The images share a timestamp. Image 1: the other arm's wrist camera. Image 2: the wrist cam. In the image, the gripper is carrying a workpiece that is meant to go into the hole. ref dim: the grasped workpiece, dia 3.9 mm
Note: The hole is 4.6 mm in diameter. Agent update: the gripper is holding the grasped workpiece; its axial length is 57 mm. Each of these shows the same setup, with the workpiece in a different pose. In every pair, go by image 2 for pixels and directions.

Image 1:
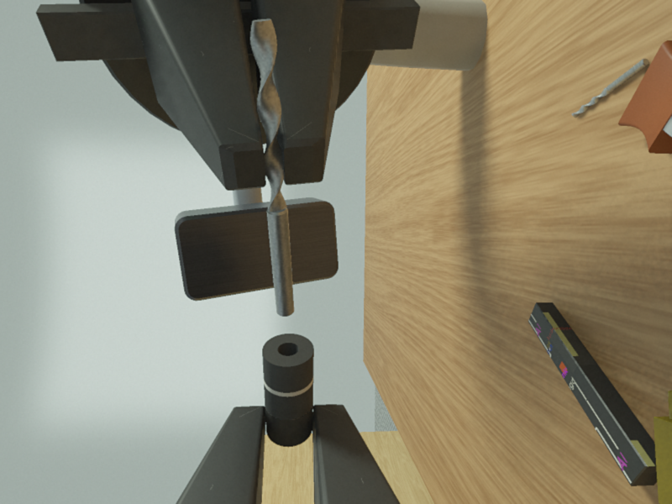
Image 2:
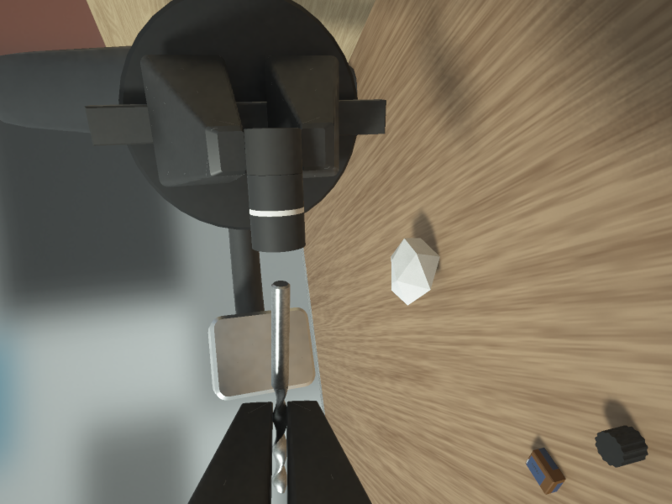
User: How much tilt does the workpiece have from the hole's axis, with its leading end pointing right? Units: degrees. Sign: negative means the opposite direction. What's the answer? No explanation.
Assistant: 3.3

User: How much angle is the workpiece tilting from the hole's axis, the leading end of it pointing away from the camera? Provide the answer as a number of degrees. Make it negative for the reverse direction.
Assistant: -6.8
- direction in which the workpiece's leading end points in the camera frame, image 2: [0.05, -0.94, -0.34]

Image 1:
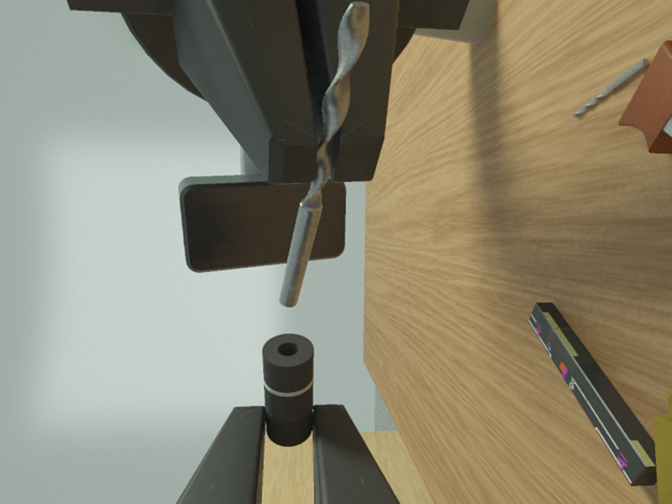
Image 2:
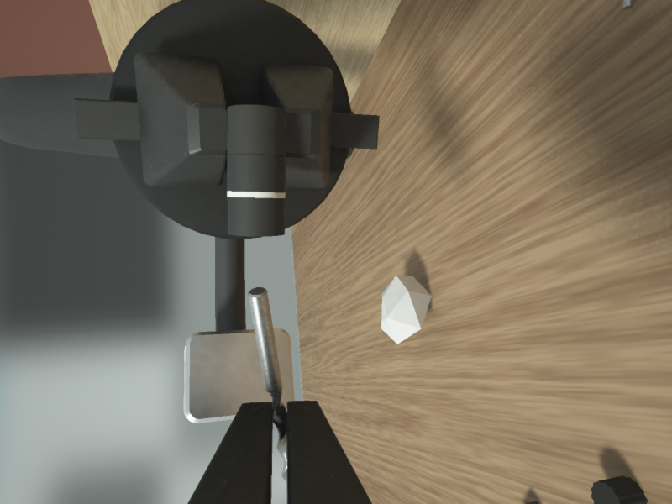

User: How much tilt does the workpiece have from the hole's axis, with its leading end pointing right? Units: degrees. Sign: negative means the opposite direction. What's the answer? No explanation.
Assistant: -8.8

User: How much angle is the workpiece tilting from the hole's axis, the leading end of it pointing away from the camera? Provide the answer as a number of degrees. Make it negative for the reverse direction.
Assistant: -16.1
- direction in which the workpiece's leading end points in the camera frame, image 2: [-0.07, -0.90, -0.42]

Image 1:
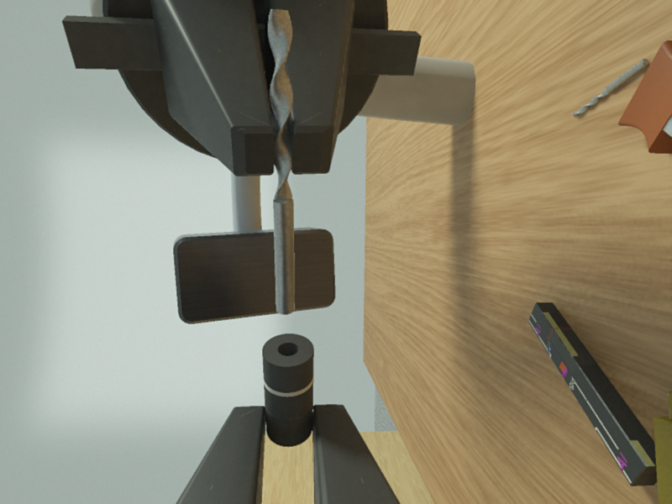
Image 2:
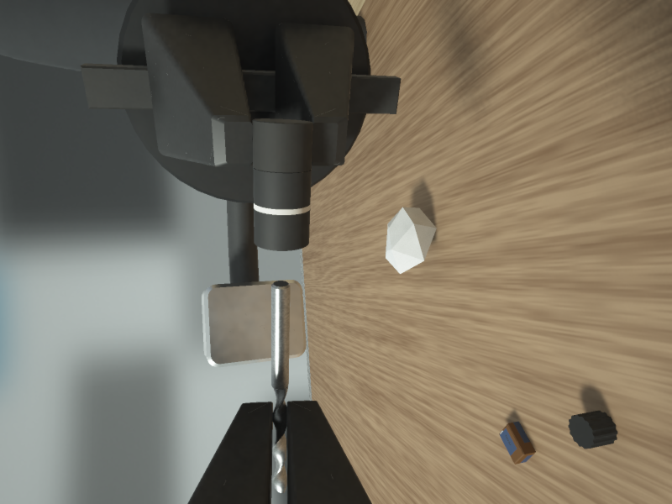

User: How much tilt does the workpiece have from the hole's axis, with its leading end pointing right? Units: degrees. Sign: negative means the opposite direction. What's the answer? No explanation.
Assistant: 0.0

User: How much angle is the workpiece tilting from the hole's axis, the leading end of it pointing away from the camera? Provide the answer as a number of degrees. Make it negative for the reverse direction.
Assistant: 0.0
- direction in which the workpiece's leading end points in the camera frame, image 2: [0.05, -0.94, -0.34]

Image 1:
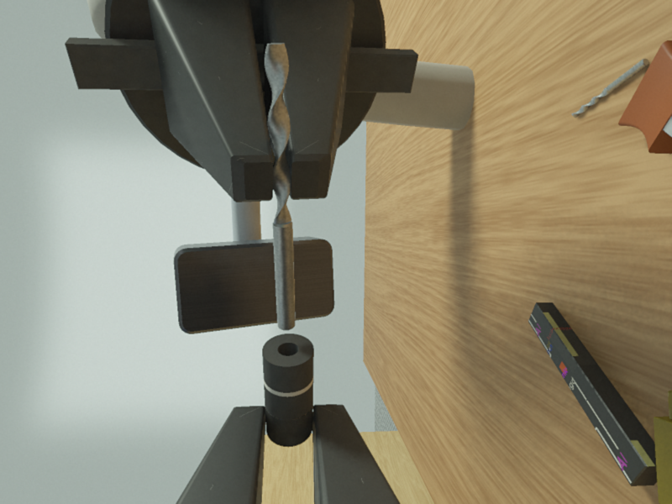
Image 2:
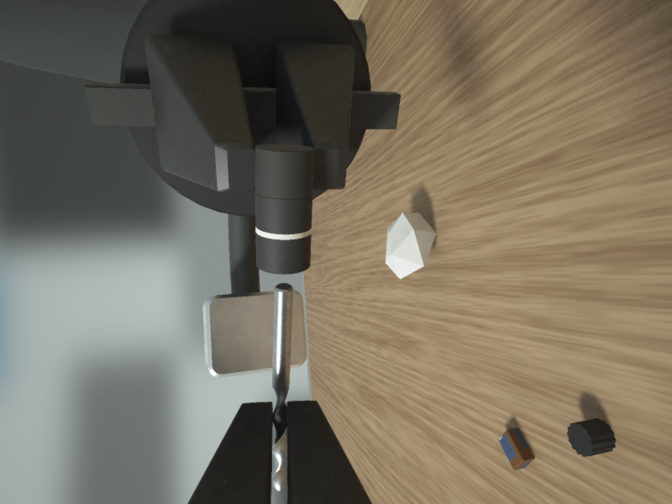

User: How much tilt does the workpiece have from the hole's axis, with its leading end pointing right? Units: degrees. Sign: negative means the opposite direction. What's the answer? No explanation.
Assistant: 1.1

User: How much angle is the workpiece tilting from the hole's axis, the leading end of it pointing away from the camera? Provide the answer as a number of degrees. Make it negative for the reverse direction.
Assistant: -2.0
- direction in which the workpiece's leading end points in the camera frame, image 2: [0.07, -0.93, -0.37]

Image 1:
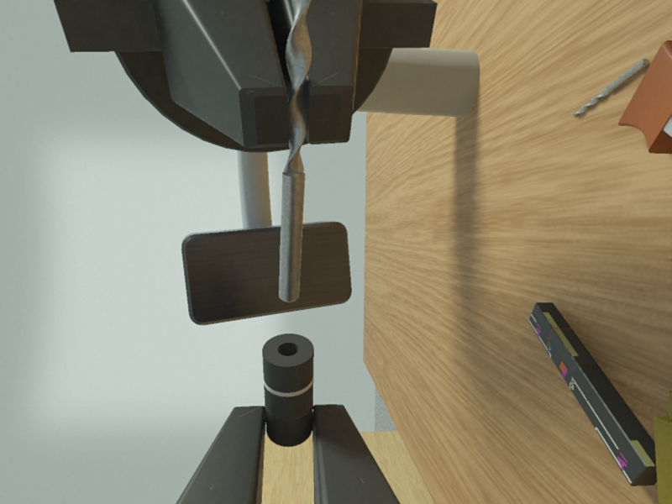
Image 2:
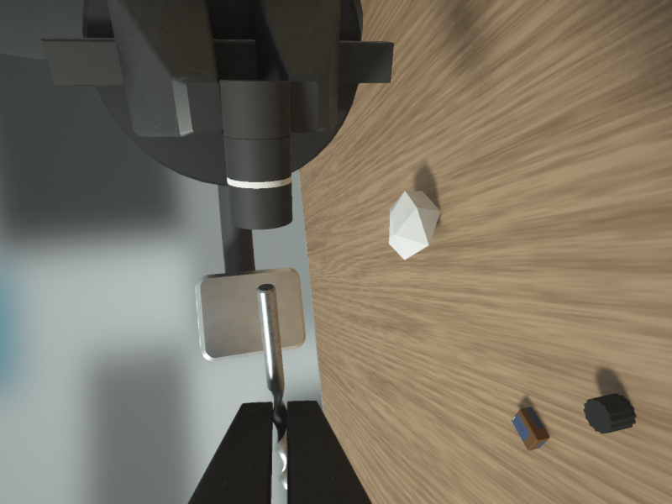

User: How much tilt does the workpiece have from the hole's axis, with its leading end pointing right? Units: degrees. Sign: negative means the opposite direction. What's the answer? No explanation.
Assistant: -2.6

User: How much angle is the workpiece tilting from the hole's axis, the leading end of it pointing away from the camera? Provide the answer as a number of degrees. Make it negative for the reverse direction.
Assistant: -1.0
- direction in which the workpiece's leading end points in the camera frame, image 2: [-0.03, -0.92, -0.39]

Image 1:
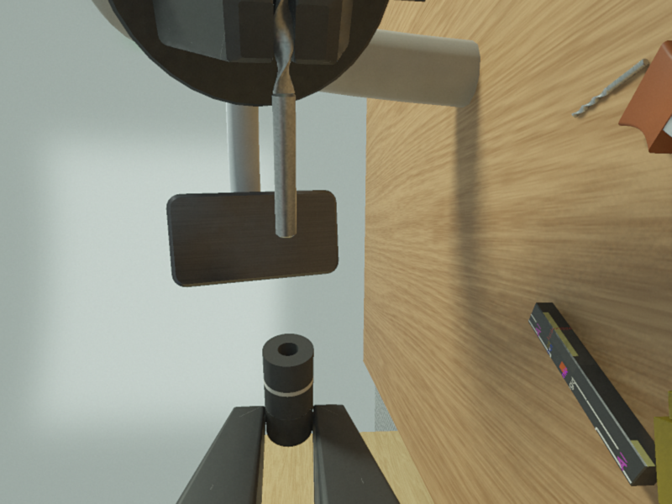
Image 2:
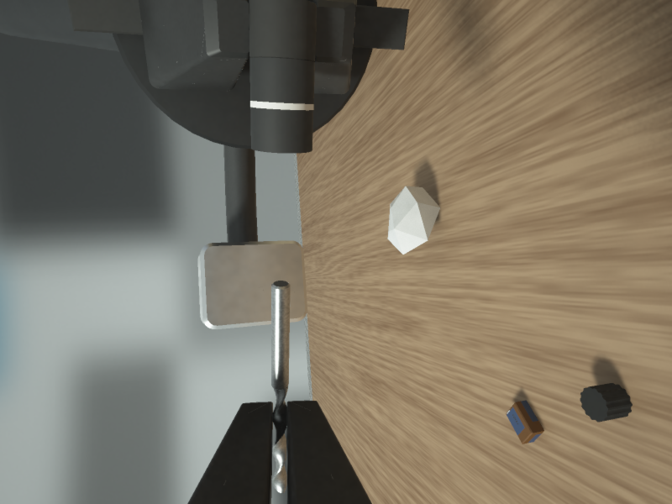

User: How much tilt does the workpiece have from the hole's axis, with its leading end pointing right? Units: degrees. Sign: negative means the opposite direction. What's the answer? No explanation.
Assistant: 0.0

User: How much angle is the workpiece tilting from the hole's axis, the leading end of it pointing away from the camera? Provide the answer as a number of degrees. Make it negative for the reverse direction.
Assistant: 0.0
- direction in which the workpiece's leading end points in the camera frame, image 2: [0.05, -0.94, -0.34]
